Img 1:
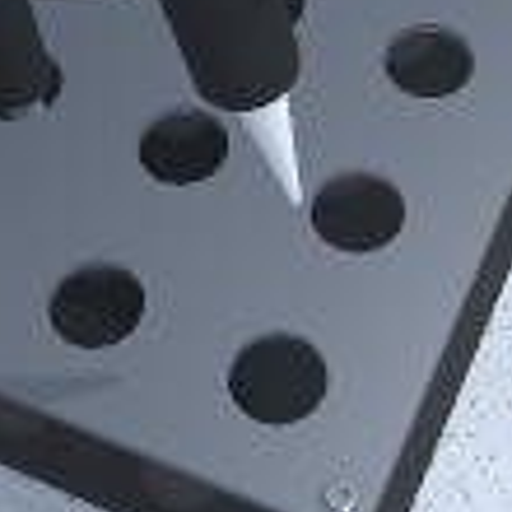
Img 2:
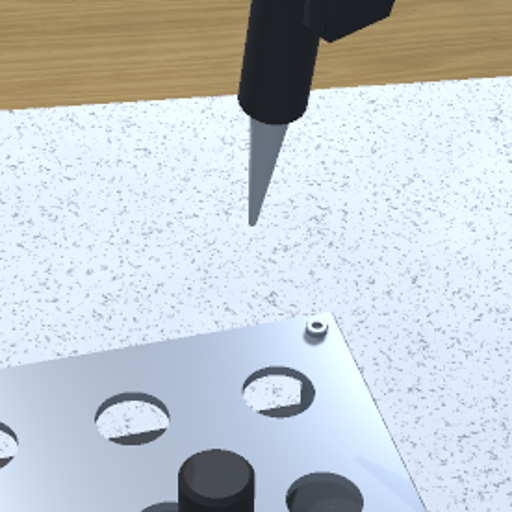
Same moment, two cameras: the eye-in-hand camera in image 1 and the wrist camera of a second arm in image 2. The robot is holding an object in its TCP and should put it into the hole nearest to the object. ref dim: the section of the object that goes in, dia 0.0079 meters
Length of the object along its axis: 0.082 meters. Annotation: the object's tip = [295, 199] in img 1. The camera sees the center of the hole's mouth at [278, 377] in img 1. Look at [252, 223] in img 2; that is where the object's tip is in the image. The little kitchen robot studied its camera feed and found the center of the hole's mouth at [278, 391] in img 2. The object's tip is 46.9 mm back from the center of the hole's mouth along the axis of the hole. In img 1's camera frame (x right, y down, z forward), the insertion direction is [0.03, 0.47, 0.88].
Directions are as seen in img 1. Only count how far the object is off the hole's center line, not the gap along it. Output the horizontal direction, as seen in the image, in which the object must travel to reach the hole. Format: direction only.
left
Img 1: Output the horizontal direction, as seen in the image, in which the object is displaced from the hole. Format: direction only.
right
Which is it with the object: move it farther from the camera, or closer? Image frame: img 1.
Move it closer to the camera, 5.9 mm.
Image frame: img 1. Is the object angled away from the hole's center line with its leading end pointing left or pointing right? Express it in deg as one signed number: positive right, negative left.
9
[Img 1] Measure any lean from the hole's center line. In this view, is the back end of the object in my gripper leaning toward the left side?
Yes
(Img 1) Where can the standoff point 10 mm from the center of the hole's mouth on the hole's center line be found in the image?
[275, 352]
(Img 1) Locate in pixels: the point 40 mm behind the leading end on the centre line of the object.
[230, 21]
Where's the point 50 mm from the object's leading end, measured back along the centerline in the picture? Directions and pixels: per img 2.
[286, 18]
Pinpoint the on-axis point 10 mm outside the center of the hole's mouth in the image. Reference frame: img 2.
[280, 358]
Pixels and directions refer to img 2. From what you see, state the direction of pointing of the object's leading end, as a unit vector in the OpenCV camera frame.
[-0.13, 0.61, 0.78]
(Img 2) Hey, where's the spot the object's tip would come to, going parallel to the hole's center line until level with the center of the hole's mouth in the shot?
[245, 394]
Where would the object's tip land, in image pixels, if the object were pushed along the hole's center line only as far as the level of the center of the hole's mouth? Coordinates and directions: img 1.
[302, 340]
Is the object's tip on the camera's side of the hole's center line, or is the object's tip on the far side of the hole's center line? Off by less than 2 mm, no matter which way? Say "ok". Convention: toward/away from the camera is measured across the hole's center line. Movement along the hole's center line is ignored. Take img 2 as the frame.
ok
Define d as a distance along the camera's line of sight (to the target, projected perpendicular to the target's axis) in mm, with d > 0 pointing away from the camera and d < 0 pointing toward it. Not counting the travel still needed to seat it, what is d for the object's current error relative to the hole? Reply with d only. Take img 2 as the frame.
-1.3
